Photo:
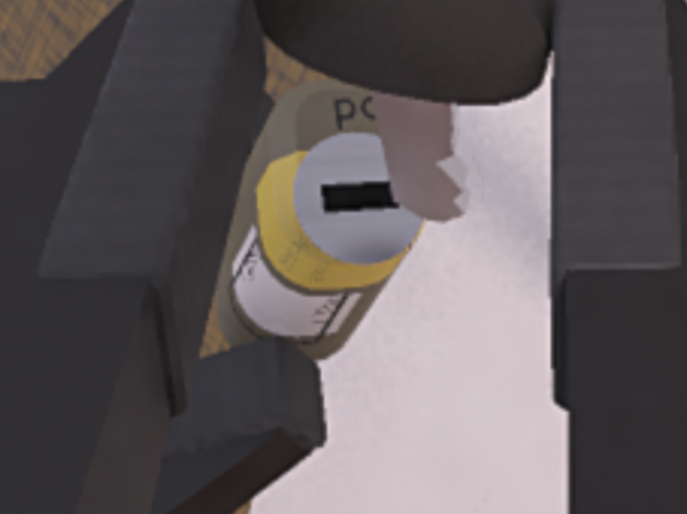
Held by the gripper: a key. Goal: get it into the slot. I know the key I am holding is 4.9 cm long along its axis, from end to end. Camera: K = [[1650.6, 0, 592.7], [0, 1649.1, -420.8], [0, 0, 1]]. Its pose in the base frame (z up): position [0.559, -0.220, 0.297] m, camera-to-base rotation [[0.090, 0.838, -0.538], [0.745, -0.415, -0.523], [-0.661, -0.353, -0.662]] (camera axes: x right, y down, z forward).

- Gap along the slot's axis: 5.0 mm
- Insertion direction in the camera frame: [-0.36, 0.68, 0.63]
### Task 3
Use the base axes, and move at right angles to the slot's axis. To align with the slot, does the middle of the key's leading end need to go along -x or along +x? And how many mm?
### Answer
-x, 3.5 mm
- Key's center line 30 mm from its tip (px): (409, 54)
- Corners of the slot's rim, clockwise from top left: (320, 184), (395, 180), (400, 208), (323, 213)
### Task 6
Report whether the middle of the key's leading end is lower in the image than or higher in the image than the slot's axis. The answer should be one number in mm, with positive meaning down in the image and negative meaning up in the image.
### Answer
2.5
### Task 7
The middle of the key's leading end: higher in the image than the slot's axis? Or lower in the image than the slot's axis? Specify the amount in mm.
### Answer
Lower, 2.5 mm
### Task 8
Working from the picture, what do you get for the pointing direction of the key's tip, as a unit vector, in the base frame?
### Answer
[0.18, -0.67, -0.72]
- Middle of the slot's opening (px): (360, 196)
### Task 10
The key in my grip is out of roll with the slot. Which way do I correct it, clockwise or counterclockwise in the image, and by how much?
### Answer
Counterclockwise, by 24°.
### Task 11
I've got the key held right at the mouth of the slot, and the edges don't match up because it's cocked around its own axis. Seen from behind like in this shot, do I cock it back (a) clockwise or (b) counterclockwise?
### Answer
b
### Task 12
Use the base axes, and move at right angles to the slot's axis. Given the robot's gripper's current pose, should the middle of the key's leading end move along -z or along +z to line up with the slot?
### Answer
+z
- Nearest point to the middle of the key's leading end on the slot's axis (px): (375, 172)
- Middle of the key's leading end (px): (435, 209)
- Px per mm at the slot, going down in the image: 10.3
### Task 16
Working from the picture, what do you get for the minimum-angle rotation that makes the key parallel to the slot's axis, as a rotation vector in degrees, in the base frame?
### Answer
[-21, -4, -1]
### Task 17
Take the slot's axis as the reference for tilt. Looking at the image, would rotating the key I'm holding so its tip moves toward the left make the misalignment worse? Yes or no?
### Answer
No
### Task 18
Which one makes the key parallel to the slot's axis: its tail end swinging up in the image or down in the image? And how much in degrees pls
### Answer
Up, 4°
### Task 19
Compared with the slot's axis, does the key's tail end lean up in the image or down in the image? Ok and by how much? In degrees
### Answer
Down, 4°
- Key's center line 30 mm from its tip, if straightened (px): (548, 43)
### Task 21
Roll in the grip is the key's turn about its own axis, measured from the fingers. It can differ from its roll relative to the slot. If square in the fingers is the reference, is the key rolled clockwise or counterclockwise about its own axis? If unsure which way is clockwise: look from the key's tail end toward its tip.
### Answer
Clockwise
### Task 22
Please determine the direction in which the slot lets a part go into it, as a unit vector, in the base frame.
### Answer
[0.20, -0.88, -0.42]
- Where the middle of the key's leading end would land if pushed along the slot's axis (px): (419, 233)
